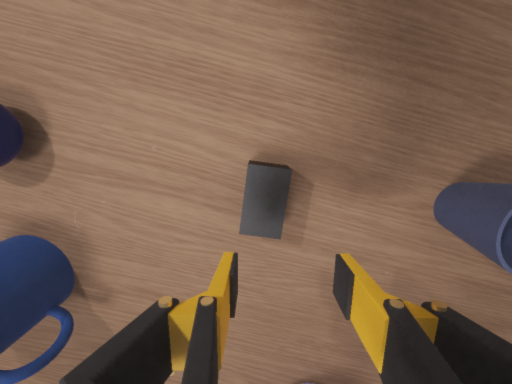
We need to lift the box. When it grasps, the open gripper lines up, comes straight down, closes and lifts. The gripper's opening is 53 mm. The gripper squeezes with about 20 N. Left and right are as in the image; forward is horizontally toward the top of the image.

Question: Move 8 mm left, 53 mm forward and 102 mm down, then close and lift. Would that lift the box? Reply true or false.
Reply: true
